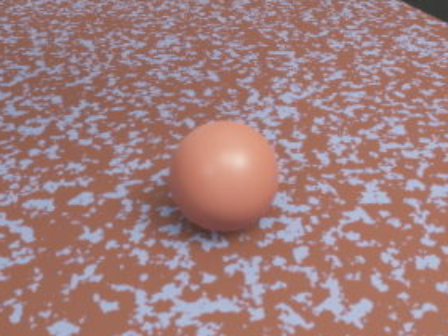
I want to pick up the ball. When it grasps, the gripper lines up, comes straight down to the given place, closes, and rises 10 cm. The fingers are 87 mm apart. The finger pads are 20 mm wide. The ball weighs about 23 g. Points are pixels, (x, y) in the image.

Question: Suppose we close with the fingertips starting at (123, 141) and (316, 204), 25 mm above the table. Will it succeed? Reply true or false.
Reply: true
